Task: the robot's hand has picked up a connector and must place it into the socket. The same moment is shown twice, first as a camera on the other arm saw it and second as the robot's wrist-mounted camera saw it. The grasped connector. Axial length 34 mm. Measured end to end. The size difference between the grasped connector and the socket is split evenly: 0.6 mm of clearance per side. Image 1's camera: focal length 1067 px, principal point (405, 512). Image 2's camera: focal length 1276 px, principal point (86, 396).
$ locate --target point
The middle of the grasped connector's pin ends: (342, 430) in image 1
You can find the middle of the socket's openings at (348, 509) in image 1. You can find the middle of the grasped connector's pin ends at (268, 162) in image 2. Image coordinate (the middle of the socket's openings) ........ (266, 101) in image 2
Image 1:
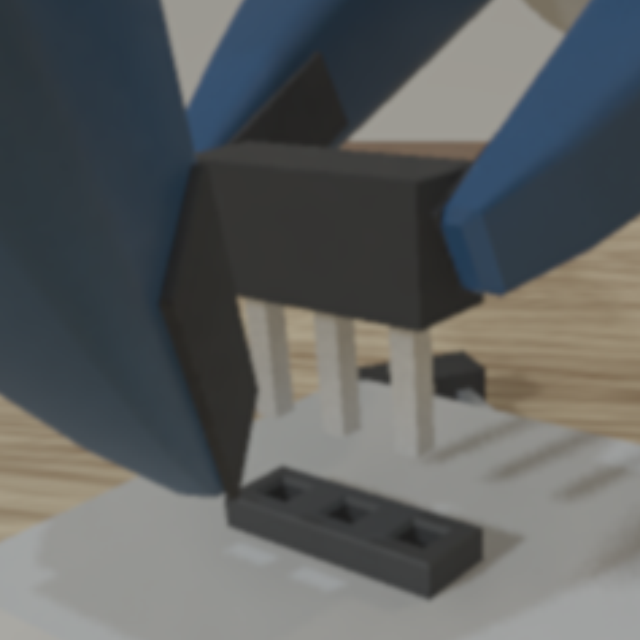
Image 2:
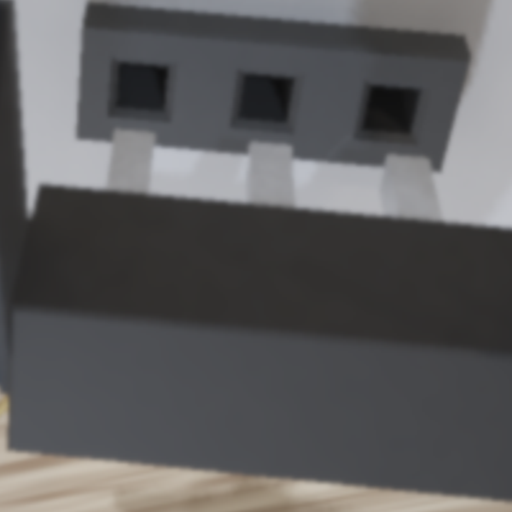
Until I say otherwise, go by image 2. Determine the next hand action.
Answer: It's lined up and straight, so guide it straight in.
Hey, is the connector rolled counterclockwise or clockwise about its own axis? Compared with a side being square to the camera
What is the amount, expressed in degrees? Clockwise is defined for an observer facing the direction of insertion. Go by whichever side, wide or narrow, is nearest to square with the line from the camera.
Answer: 10.0° clockwise
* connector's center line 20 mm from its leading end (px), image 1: (331, 280)
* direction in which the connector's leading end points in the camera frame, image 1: [0.04, 0.89, 0.46]
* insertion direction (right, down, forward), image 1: [0.04, 0.89, 0.46]
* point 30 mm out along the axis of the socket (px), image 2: (273, 277)
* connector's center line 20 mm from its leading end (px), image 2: (272, 290)
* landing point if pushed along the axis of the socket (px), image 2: (265, 101)
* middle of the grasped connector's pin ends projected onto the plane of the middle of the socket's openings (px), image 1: (348, 509)
